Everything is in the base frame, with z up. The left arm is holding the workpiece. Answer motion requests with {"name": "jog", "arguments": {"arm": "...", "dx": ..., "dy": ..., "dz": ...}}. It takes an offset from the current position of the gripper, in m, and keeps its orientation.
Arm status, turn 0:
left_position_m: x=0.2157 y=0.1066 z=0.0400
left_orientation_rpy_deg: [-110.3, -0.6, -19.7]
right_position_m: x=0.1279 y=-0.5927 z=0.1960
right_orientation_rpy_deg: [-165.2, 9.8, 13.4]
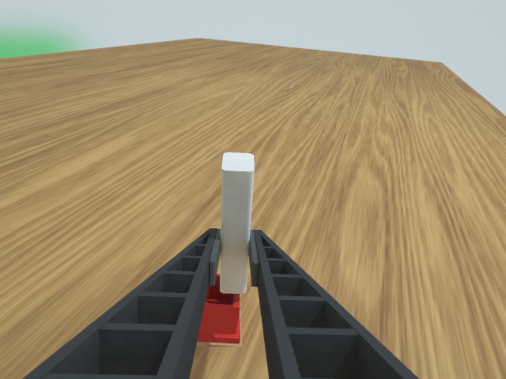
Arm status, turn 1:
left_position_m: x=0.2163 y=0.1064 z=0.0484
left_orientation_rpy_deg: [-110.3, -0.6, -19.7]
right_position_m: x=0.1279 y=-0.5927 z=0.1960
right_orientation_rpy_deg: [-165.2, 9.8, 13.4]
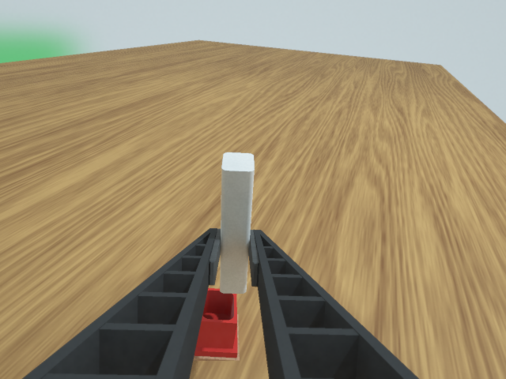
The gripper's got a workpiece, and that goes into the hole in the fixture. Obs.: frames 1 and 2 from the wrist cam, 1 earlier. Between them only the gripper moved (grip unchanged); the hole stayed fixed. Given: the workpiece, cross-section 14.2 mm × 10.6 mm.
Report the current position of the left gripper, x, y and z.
x=0.2163 y=0.1064 z=0.0484
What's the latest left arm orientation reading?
[-110.3, -0.6, -19.7]
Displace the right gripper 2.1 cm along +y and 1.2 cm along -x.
{"name": "jog", "arguments": {"arm": "right", "dx": -0.0120, "dy": 0.0210, "dz": 0.0000}}
